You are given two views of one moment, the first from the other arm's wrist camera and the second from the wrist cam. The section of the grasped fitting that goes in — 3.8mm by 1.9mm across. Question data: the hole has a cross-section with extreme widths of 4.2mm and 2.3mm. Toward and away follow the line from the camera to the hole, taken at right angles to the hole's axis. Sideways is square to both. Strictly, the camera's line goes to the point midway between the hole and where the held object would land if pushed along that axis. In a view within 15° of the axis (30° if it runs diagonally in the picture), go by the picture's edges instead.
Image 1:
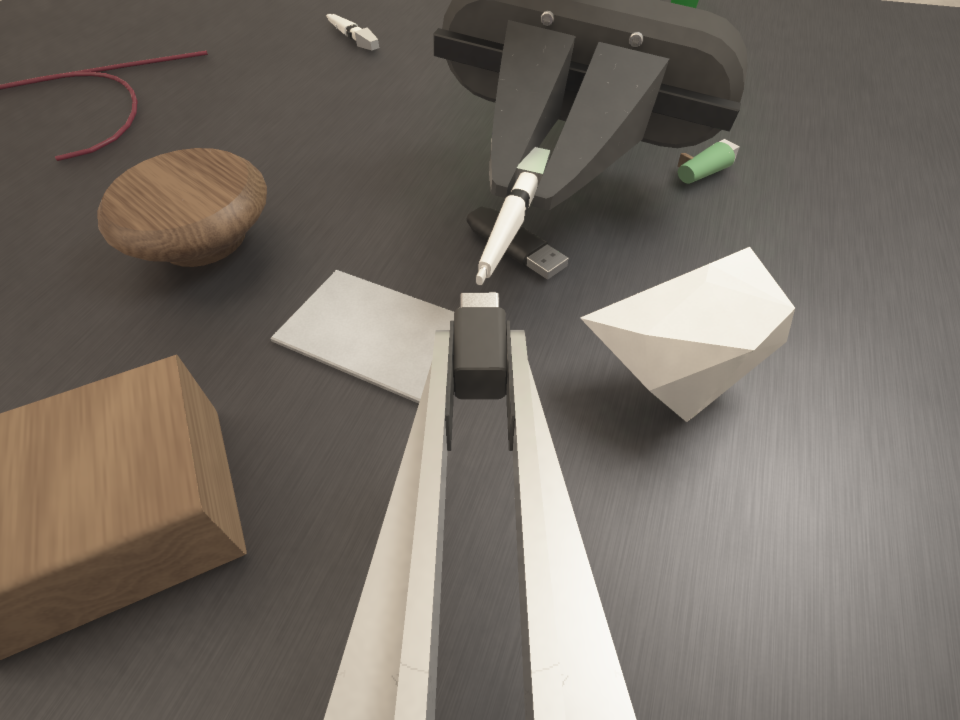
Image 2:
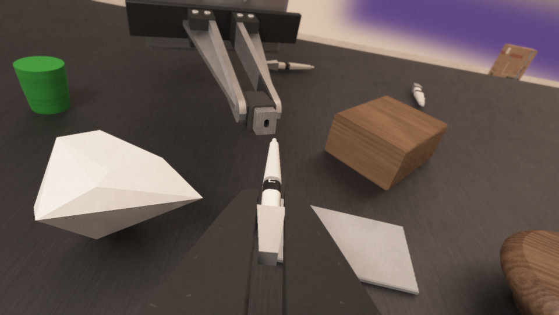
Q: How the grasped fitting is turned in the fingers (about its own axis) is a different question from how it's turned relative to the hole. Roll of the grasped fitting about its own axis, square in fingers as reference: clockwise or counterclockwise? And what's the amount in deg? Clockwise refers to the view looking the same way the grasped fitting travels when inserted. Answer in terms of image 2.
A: clockwise, 3°
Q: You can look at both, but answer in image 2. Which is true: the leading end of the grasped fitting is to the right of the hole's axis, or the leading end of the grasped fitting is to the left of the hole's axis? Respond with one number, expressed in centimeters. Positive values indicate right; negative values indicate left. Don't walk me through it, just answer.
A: -0.19
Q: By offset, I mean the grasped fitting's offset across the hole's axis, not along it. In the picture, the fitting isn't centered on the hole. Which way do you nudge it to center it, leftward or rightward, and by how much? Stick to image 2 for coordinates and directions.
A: Rightward, 1.9 mm
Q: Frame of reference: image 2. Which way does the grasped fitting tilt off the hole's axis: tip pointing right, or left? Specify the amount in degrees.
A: right, 18°
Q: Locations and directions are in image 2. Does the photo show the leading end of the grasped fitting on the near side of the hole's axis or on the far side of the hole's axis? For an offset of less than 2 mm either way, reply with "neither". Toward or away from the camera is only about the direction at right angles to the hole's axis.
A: far side
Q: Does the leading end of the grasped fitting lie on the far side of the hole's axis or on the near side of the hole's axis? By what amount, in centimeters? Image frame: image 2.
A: far side, 0.26 cm
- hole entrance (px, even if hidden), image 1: (479, 307)
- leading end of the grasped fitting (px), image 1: (479, 280)
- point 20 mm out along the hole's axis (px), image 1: (478, 251)
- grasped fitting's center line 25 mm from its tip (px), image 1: (507, 225)
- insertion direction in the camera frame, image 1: [0.01, 0.83, -0.55]
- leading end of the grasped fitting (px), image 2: (274, 141)
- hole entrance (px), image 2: (266, 123)
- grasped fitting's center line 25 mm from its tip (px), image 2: (272, 175)
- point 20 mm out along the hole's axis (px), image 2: (281, 143)
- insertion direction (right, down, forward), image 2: [-0.34, -0.51, 0.79]
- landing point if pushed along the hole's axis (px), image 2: (265, 129)
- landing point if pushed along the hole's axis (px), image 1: (479, 314)
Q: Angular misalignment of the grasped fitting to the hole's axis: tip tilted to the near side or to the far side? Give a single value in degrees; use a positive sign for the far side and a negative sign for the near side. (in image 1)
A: -3
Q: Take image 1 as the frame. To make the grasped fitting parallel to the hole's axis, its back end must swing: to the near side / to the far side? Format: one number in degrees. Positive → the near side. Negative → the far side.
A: +3
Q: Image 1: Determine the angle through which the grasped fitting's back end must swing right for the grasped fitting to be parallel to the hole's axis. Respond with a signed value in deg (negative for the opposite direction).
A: -20
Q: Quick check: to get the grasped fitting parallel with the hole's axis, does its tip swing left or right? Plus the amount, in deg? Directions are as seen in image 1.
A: right, 20°
